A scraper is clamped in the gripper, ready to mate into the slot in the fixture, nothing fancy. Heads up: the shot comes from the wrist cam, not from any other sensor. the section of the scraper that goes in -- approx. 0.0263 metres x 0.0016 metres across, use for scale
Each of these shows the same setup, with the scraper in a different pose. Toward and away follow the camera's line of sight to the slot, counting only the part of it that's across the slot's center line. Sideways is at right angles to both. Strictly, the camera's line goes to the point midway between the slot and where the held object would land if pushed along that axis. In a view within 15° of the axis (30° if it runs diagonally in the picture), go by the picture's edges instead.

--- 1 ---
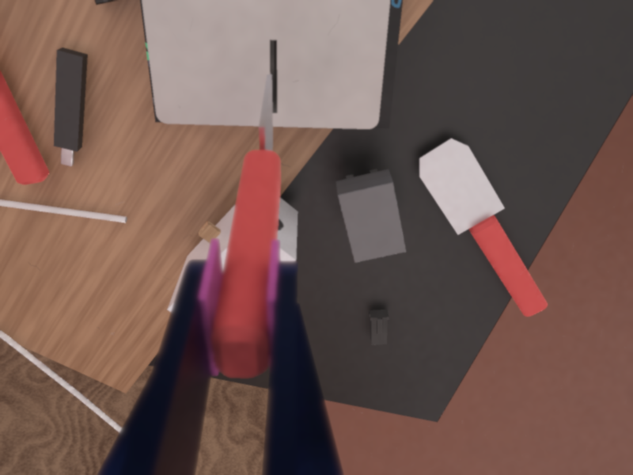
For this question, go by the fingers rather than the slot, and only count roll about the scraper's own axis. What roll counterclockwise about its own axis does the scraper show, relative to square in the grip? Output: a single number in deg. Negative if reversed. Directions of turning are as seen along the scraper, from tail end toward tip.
0.0

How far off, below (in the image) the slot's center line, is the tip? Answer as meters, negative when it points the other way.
0.0055

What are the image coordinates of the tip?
[271, 101]

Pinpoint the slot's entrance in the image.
[273, 77]

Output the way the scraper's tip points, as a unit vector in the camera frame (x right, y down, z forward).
[-0.02, -0.61, 0.79]

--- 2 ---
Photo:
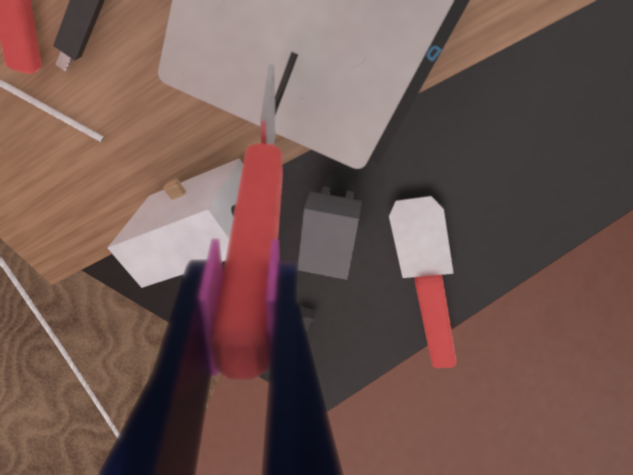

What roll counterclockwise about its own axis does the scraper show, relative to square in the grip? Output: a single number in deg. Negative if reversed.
0.0

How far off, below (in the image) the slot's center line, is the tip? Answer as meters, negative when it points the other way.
-0.0016

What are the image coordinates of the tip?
[273, 90]

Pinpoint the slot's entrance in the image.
[282, 86]

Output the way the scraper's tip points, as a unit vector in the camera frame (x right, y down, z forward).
[-0.01, -0.64, 0.77]

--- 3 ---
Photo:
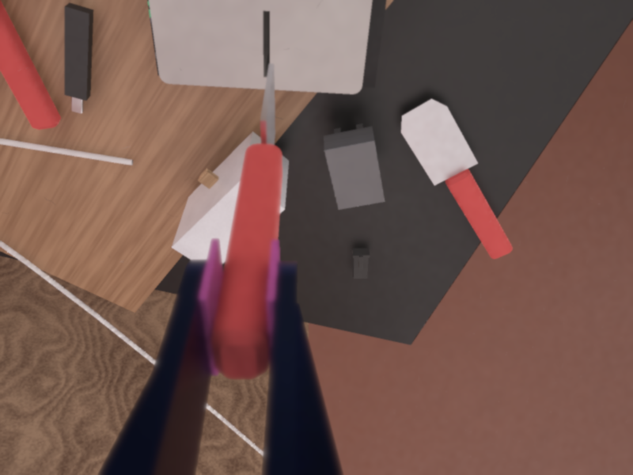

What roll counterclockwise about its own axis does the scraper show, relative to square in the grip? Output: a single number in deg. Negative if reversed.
0.0

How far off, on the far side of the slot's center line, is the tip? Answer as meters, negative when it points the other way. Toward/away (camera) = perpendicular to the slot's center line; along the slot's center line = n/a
0.0010

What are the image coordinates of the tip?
[273, 90]

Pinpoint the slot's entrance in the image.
[266, 45]

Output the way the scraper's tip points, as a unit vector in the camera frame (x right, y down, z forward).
[-0.01, -0.64, 0.77]

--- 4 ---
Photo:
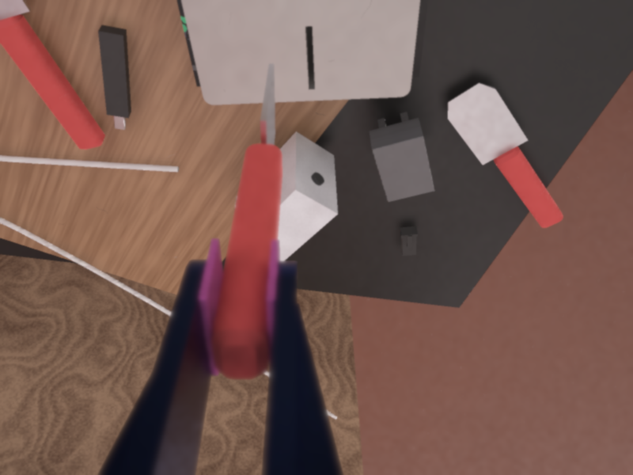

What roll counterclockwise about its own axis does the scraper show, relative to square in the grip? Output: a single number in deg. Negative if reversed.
0.0

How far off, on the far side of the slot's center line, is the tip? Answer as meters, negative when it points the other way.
-0.0029

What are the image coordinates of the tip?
[273, 90]

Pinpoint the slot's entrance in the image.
[310, 59]

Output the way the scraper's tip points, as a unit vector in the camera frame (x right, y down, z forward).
[-0.01, -0.64, 0.77]

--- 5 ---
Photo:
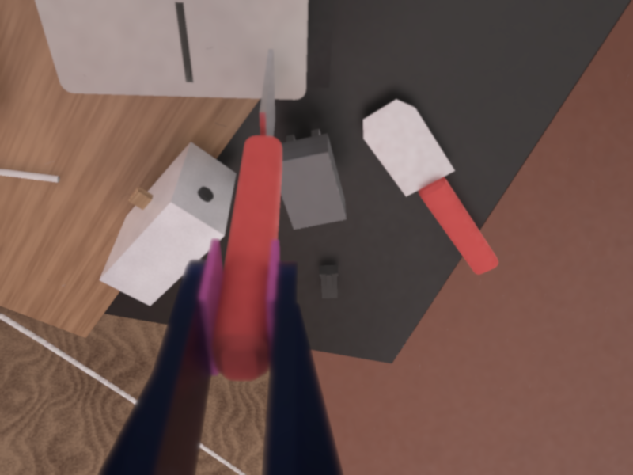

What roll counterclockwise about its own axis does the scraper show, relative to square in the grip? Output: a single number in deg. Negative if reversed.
0.0

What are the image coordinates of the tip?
[273, 75]

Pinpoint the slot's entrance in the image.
[184, 44]

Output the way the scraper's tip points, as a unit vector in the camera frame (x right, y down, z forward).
[-0.01, -0.69, 0.73]
